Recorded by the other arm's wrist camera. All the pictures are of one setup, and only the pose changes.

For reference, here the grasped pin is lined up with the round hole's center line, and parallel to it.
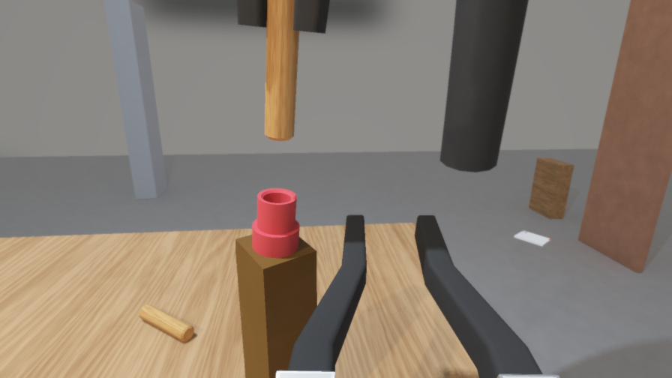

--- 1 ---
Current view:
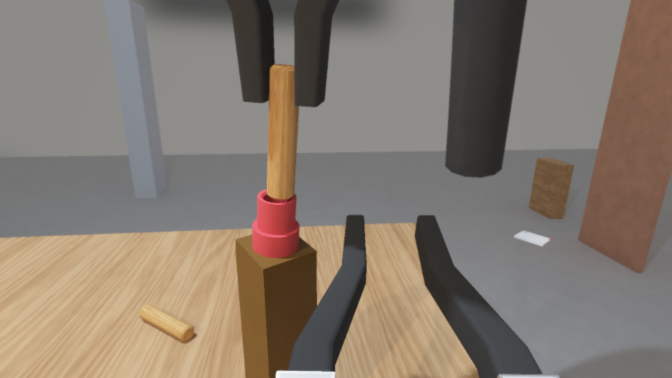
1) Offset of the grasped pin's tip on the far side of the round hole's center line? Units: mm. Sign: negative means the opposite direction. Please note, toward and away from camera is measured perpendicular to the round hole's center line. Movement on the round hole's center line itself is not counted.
-1
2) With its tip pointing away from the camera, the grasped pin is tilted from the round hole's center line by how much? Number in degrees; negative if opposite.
0.0
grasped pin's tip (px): (280, 195)

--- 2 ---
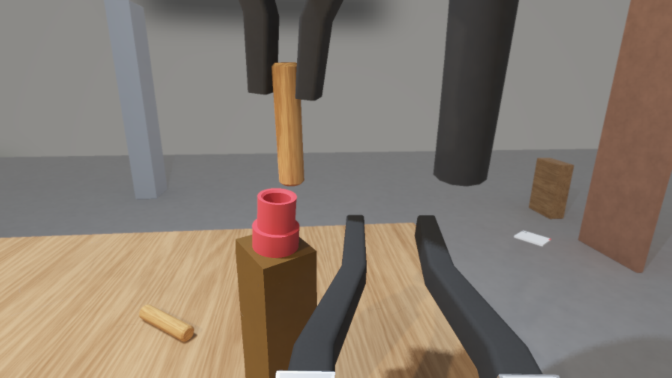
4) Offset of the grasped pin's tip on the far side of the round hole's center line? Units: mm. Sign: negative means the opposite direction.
13
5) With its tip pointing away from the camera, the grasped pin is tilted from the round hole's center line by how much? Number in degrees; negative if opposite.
-2.8
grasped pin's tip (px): (292, 183)

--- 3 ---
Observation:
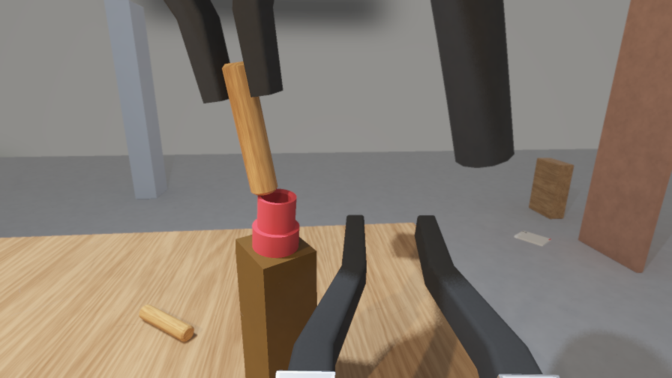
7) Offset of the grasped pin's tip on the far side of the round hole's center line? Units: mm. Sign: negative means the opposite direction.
2
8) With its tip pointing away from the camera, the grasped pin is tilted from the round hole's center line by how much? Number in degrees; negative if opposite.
-5.2
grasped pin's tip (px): (265, 191)

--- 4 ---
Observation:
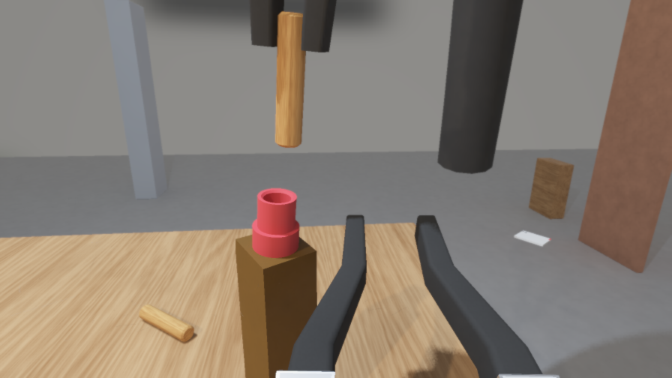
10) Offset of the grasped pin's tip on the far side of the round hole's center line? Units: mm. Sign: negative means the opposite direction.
13
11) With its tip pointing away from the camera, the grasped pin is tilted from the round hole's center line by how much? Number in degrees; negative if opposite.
-0.2
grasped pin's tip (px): (288, 144)

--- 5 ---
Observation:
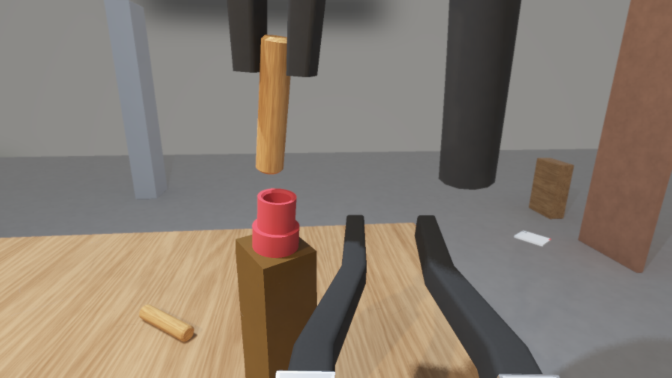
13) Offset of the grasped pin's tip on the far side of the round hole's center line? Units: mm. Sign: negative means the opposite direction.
4
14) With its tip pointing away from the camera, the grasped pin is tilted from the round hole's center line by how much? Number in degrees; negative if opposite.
4.1
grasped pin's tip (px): (269, 169)

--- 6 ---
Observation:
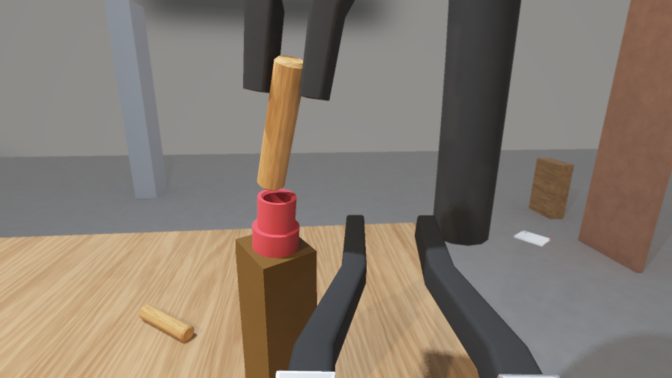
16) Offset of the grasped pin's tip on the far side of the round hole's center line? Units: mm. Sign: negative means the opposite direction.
1
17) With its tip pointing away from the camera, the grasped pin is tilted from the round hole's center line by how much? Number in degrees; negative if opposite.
9.6
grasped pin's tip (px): (270, 185)

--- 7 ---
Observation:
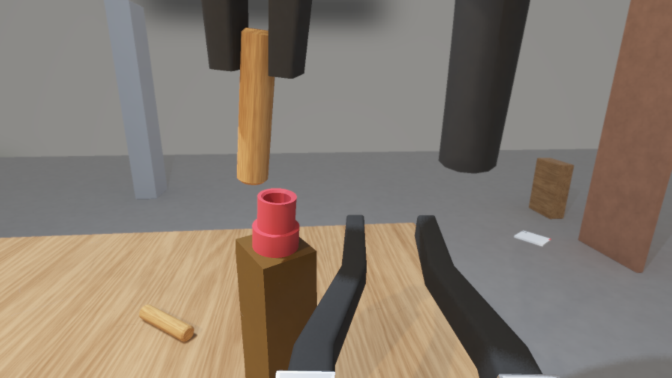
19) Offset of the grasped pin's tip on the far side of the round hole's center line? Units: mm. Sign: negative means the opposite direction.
-12
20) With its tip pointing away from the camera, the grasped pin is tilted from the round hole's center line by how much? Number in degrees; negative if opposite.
0.9
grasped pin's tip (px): (252, 180)
